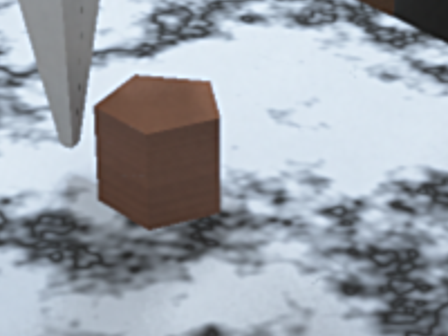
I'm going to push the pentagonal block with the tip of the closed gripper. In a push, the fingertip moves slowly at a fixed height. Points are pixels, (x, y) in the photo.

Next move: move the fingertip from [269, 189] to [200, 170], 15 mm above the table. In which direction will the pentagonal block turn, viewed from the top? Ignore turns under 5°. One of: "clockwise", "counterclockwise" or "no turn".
no turn
